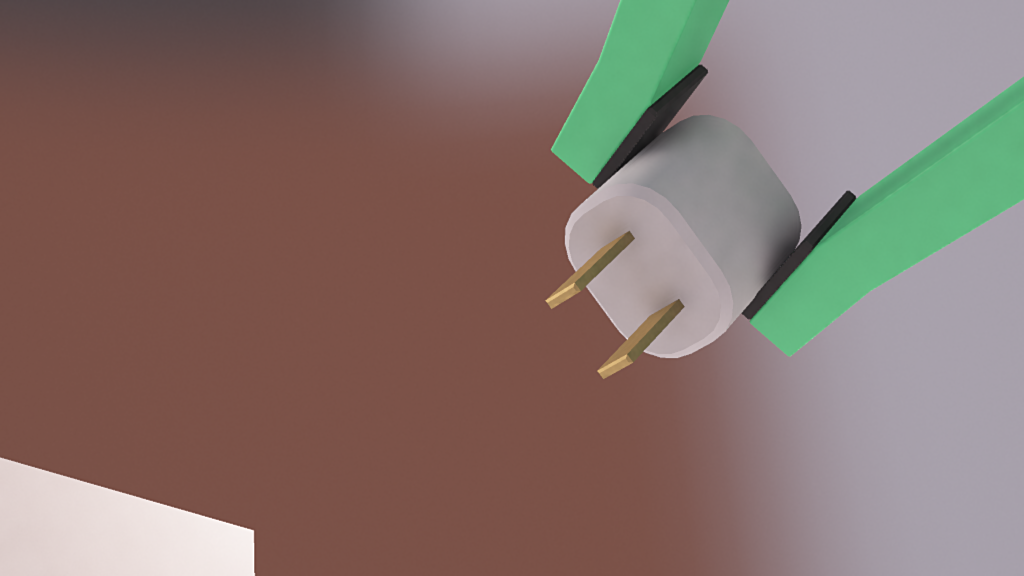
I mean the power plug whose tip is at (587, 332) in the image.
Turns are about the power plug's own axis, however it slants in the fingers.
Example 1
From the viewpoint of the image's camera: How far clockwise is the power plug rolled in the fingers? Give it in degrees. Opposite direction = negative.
16
